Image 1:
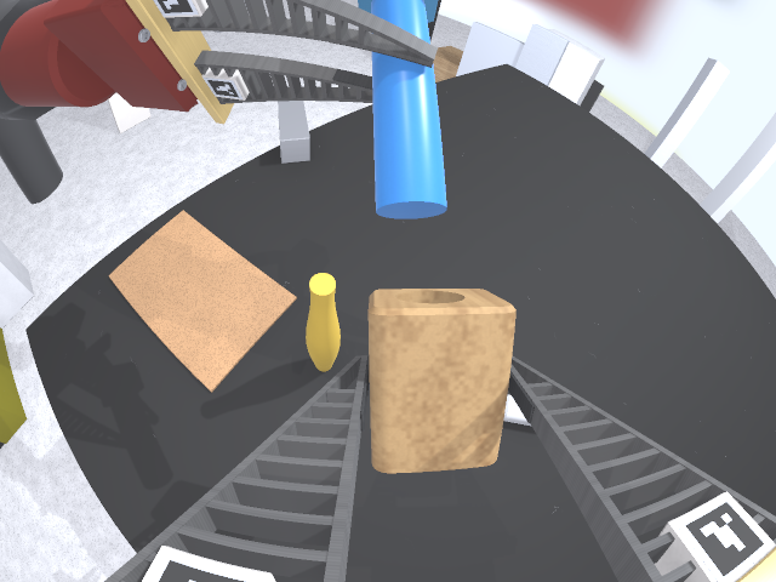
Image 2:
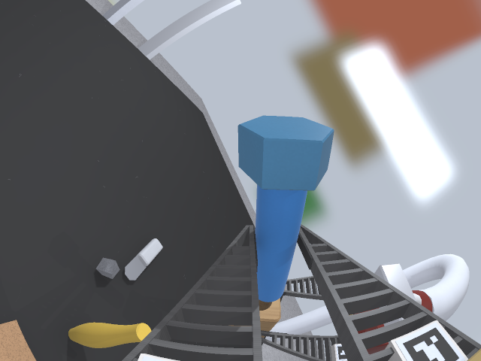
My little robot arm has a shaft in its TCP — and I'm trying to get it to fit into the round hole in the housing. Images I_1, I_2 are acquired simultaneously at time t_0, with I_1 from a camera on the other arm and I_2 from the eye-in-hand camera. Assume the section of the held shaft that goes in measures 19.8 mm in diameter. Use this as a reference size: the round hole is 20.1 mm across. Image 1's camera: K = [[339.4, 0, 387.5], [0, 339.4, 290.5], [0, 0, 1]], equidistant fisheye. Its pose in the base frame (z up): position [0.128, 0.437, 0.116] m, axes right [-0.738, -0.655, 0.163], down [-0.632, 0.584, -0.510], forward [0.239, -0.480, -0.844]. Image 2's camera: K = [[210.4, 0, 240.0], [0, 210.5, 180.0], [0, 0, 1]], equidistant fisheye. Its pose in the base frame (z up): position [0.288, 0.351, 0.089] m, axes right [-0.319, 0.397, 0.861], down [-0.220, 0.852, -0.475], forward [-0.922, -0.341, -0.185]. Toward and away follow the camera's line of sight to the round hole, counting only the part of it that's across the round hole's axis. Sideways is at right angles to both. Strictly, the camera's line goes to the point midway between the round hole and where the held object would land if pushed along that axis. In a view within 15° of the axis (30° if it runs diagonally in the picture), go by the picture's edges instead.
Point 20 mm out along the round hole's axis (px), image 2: x=266, y=284
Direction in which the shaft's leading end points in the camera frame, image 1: [0.04, 1.00, -0.02]

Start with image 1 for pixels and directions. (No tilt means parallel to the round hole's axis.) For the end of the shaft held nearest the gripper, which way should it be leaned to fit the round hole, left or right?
right

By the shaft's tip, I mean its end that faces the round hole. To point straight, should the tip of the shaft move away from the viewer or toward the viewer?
away

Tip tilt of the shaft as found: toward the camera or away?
As found, the tip is tilted 10.3° toward the camera.
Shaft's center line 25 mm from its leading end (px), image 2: x=272, y=265
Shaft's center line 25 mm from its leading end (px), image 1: x=407, y=131
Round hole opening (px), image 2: x=259, y=298
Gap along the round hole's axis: 24 mm
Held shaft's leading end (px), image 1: x=411, y=211
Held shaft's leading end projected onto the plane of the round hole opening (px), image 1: x=411, y=296
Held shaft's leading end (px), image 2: x=268, y=288
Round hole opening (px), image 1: x=430, y=296
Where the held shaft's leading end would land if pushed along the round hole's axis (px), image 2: x=259, y=305

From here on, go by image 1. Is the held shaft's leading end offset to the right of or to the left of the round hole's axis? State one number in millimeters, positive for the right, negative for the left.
-5

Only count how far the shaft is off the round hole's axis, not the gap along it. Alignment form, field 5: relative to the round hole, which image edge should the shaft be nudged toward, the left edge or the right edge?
Right edge

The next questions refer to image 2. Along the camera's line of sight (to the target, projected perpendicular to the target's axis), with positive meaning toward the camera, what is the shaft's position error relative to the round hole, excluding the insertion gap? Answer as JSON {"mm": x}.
{"mm": 5}

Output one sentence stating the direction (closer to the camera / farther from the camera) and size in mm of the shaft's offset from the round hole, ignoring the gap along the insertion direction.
The shaft is 5 mm closer to the camera.
